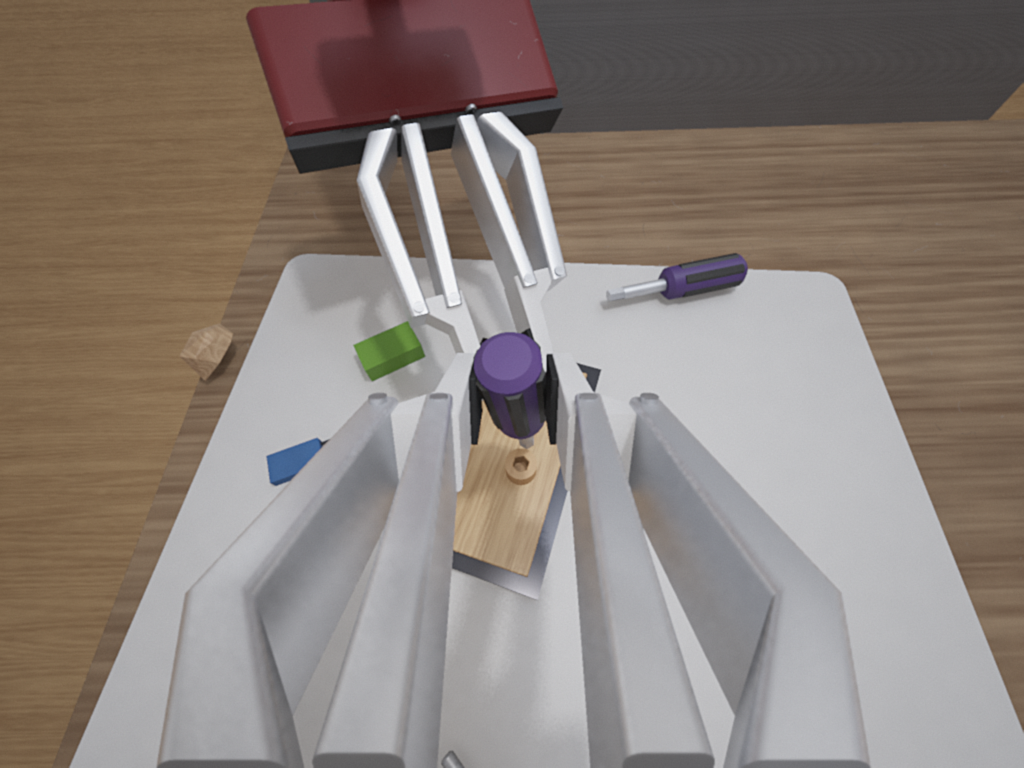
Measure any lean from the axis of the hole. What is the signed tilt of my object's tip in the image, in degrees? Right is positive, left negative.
4°
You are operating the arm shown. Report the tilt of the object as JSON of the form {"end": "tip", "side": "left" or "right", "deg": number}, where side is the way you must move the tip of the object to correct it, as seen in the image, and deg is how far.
{"end": "tip", "side": "left", "deg": 4}
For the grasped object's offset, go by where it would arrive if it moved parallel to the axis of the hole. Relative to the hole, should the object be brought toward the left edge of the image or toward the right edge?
It should be brought toward the left edge.
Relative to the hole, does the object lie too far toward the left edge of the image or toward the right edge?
It lies too far toward the right edge.
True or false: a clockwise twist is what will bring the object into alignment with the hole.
True
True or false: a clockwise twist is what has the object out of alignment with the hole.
False
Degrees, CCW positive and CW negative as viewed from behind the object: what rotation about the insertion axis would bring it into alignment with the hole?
-19°
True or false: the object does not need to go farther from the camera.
True
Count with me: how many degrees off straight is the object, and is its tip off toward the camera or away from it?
6 degrees, away from the camera.
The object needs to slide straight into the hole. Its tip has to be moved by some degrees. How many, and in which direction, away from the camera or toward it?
6 degrees, toward the camera.
